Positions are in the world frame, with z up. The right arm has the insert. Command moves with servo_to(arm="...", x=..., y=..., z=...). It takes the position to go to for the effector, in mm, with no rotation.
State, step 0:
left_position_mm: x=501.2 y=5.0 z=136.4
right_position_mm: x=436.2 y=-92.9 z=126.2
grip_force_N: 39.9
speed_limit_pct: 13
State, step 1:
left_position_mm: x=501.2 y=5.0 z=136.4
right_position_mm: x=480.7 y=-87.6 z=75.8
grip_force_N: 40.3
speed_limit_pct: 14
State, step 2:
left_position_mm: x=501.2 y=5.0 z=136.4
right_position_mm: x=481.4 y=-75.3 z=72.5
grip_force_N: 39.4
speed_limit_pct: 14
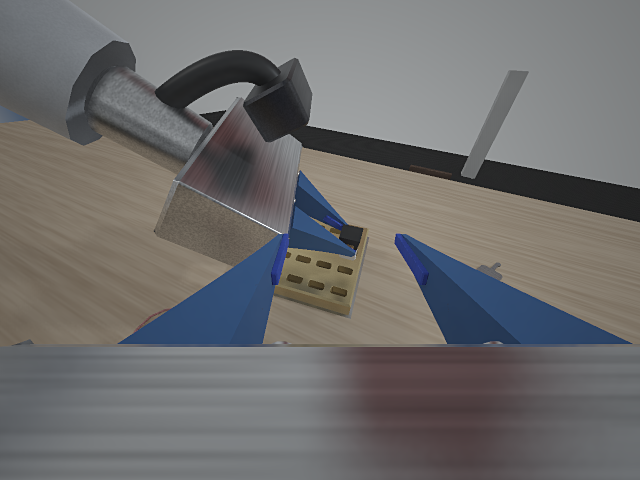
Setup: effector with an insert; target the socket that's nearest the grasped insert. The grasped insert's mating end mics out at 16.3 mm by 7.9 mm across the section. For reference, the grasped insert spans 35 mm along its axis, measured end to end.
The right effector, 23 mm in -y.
servo_to(arm="right", x=481.4, y=-98.3, z=72.5)
